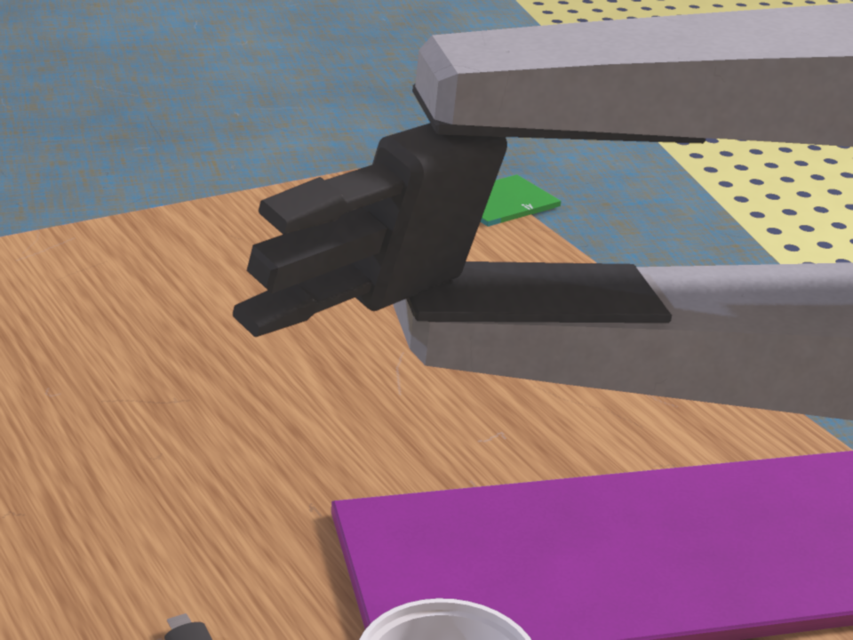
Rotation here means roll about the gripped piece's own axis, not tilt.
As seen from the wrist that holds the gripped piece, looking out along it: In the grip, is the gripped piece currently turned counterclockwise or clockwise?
Counterclockwise

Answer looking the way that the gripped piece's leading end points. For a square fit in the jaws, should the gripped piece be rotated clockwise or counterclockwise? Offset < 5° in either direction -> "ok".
Clockwise

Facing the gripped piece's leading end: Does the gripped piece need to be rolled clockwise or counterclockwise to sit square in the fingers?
Counterclockwise
